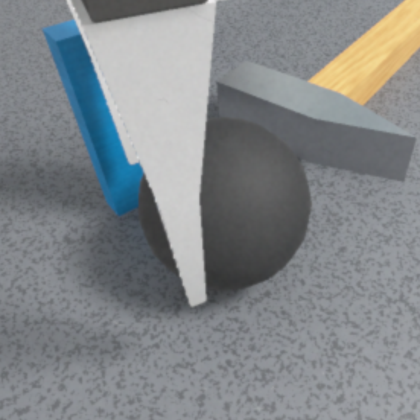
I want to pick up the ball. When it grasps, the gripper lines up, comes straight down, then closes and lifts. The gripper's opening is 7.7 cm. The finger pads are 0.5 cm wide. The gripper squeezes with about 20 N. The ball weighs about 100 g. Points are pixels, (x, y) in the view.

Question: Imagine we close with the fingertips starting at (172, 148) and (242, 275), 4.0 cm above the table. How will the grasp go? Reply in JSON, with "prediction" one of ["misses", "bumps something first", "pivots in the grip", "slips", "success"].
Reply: {"prediction": "success"}
